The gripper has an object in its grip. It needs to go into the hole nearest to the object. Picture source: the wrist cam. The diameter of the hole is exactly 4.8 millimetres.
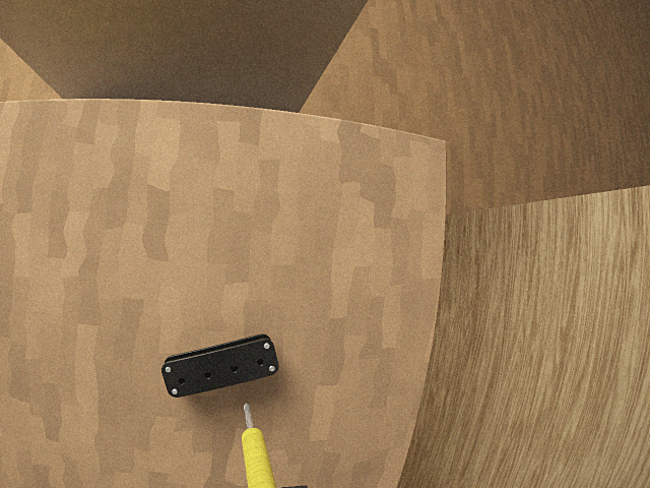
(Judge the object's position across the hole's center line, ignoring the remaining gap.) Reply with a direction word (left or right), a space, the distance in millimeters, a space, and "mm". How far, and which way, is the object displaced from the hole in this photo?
right 3.6 mm
